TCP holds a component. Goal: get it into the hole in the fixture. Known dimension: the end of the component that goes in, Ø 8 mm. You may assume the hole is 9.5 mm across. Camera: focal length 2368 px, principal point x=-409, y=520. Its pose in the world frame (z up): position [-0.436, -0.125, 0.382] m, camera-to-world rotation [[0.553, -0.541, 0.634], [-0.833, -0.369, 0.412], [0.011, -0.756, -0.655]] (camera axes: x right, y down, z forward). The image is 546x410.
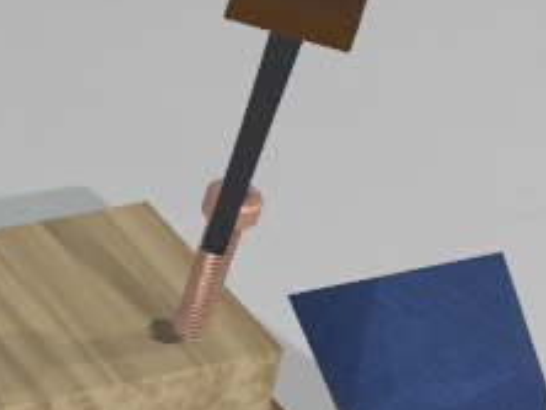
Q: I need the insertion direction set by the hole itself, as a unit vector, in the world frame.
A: [0.00, 0.00, -1.00]

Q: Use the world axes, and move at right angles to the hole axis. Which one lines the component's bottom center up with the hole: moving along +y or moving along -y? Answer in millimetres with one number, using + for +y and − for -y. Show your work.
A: Move right ≈ -5.0 mm, along [0.28, -0.96, 0.00]
Move farther from the camera ≈ 0.2 mm, along [0.96, 0.28, 0.00]
y: -5.0 × -0.96 + 0.2 × 0.28 = 4.9 mm
=> 4.9

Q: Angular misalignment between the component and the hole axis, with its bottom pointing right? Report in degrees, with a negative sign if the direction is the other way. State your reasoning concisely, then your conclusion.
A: Bottom at x=188, y=330
20 mm back along its center line: x=213, y=260
If it were straight, that would be at x=204, y=257
The difference has a component of 8.6 px right
At about 4.64 px/mm, that's 8.6 / 4.64 = 1.9 mm
Its top leans asin(1.9 / 20) = 5° that way, so its bottom points left
=> -5

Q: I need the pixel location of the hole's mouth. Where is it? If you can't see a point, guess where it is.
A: x=165, y=331

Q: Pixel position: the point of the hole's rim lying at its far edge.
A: x=168, y=319

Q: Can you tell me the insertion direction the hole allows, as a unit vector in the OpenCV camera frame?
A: [-0.01, 0.76, 0.65]

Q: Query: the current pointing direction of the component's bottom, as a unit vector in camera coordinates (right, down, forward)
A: [-0.10, 0.73, 0.68]

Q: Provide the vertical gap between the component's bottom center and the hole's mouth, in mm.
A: 1.4 mm

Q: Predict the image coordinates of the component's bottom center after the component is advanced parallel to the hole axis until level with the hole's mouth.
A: x=187, y=335
